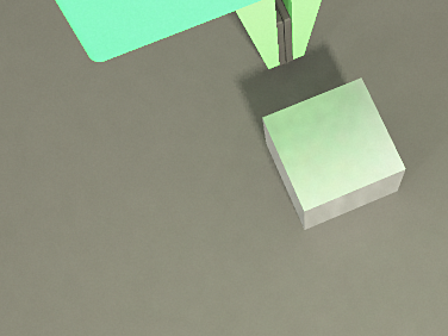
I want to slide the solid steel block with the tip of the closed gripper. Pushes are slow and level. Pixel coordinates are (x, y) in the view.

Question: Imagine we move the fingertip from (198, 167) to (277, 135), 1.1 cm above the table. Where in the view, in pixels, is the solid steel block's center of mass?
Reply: (332, 155)

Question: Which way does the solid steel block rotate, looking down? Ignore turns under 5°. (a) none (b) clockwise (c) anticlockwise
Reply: b
